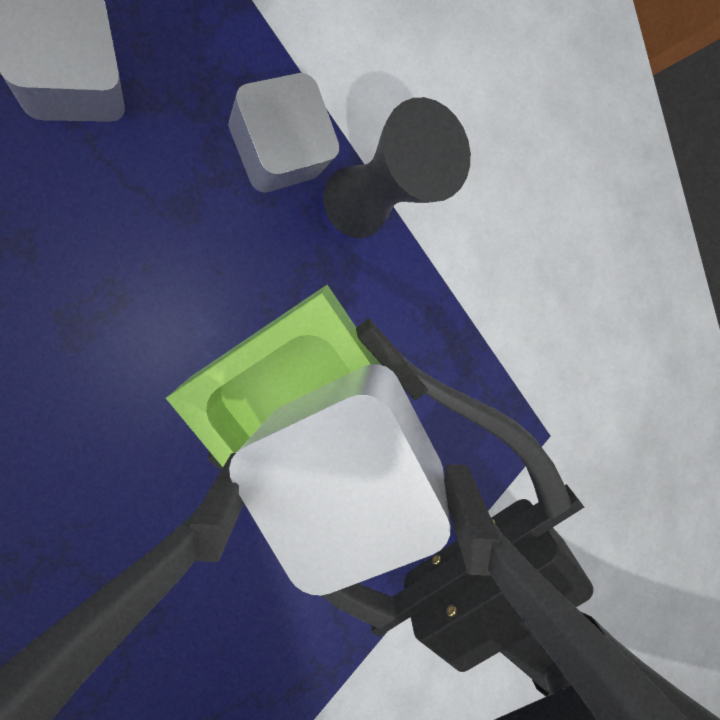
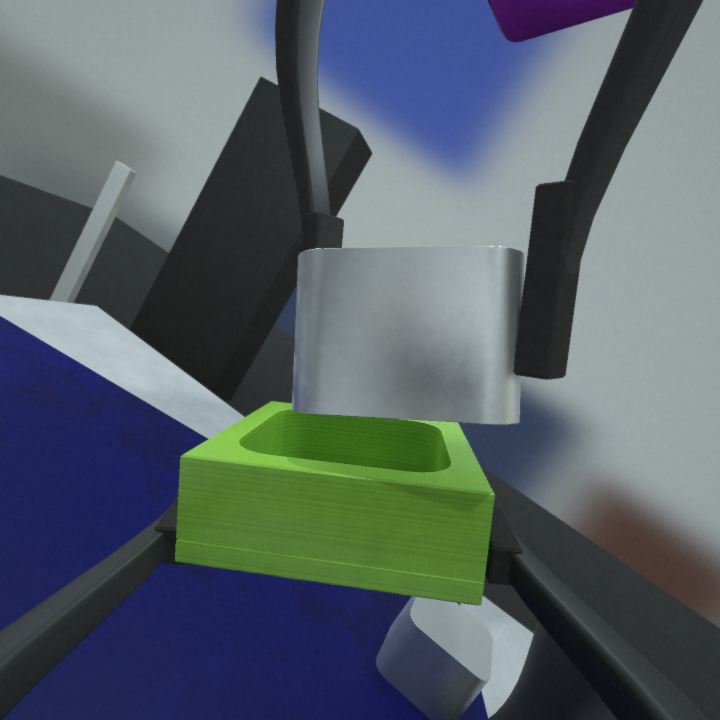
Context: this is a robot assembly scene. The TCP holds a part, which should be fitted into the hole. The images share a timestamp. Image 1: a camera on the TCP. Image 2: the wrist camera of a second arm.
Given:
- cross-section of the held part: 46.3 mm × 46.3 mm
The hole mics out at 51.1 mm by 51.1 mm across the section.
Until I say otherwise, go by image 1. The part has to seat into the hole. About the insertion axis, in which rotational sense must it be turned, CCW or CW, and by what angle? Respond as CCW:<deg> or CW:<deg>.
CCW:6

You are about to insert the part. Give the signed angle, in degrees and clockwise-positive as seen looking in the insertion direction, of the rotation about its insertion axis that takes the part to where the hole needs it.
-6°

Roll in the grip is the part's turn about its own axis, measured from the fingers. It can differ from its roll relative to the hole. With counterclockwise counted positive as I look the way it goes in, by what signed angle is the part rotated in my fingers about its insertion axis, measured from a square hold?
31°

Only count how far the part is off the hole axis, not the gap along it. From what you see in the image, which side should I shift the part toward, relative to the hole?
The left

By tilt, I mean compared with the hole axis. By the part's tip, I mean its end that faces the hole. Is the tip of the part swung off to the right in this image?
Yes.

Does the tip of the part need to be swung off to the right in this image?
No.

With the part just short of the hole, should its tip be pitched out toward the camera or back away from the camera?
Out toward the camera
